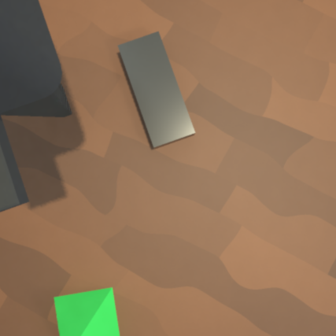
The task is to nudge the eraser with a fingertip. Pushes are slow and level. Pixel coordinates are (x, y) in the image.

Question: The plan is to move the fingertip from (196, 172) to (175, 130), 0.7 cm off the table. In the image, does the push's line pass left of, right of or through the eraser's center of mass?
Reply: Through it

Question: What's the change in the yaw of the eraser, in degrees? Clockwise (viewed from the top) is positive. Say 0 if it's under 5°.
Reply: 0
